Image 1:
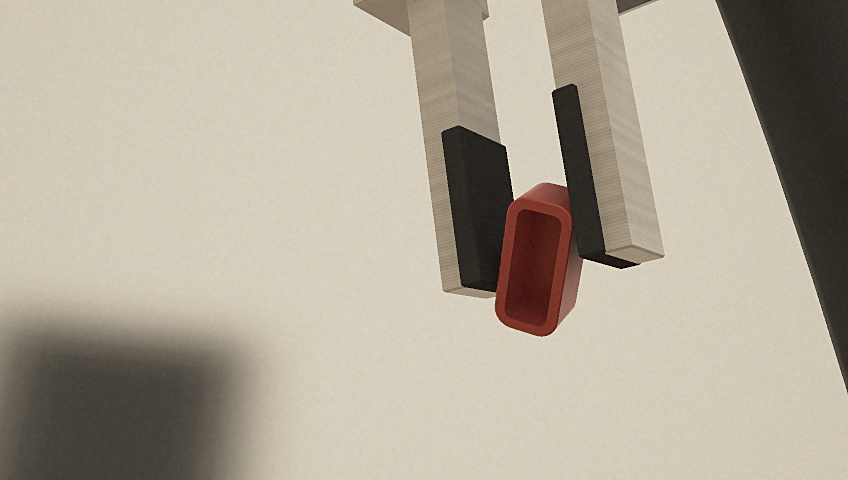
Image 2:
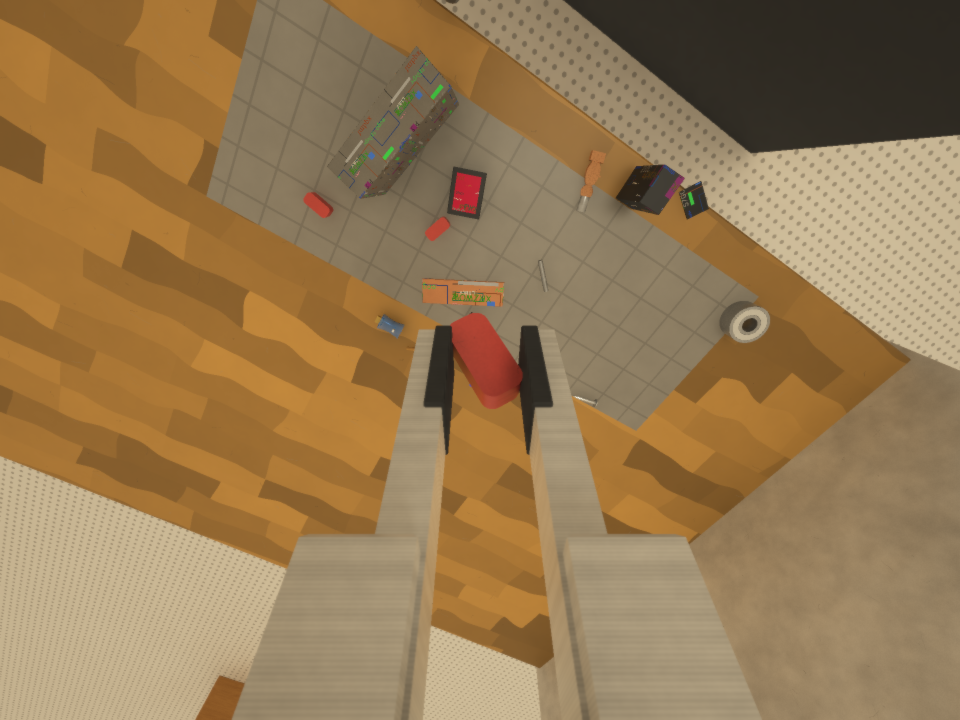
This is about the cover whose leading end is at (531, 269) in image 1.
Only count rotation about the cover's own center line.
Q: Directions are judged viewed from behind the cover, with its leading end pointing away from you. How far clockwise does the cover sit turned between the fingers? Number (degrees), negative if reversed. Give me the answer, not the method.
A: -29.4
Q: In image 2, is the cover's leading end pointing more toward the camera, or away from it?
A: away
